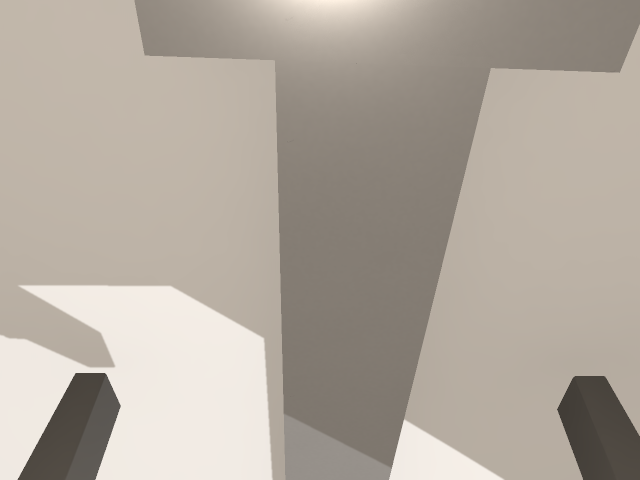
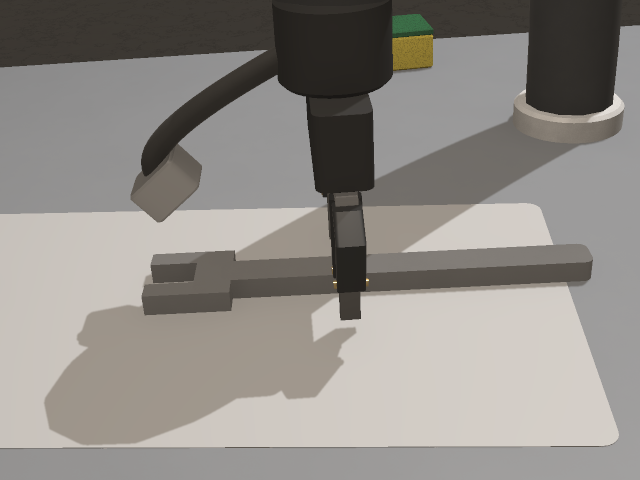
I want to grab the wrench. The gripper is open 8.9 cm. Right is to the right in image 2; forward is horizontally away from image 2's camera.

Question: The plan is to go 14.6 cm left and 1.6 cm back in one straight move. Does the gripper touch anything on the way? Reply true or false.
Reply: false
